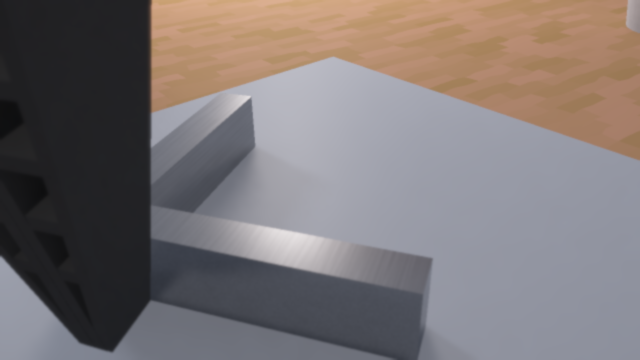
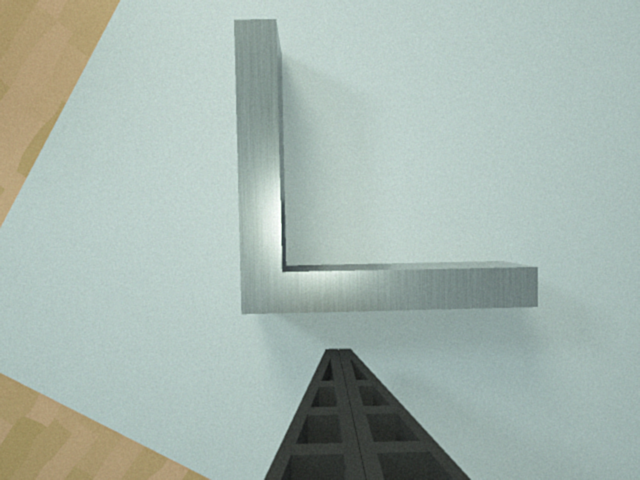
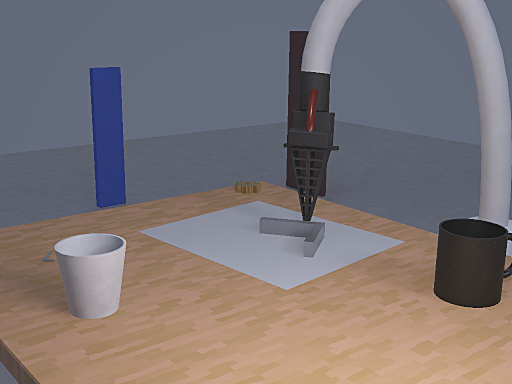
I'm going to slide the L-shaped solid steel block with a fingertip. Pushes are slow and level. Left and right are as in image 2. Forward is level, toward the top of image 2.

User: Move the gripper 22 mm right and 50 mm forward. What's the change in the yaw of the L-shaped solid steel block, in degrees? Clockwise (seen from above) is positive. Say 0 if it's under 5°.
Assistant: -21
